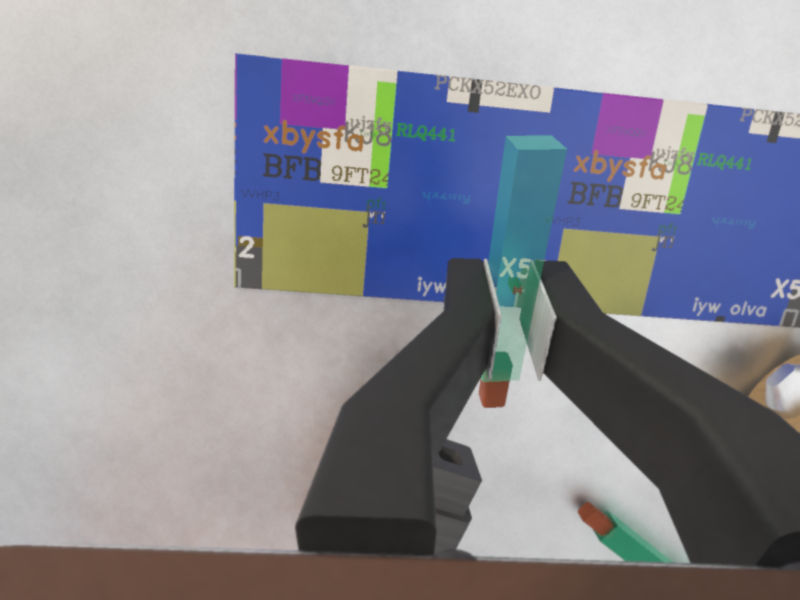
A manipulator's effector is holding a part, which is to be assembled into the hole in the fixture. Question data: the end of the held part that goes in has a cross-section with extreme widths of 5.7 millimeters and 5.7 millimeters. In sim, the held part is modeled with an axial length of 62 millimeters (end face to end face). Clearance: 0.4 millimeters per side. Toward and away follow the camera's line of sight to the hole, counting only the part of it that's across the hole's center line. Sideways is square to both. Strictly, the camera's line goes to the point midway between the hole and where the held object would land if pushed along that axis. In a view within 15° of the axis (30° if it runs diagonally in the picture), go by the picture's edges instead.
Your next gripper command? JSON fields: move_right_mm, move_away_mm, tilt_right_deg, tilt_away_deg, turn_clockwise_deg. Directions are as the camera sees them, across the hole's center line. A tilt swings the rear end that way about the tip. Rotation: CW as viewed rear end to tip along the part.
{"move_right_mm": -3.0, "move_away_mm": 1.2, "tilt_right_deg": 12, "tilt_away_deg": 25, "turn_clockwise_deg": 5}
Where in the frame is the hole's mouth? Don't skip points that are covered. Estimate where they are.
(449, 455)
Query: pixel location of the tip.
(491, 399)
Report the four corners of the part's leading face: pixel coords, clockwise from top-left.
(477, 391), (500, 390), (506, 407), (482, 408)
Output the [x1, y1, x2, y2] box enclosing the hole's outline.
[436, 444, 463, 466]
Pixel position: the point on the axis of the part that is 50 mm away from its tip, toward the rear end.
(524, 207)
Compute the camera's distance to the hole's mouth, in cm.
13.7 cm
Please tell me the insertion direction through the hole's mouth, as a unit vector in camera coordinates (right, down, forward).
[-0.37, 0.89, 0.25]
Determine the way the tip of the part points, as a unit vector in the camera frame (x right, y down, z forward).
[-0.02, 0.83, 0.55]
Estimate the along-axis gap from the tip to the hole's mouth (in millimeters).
18.9 mm
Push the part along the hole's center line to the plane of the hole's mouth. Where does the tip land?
(459, 463)
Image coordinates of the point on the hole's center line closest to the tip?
(480, 392)
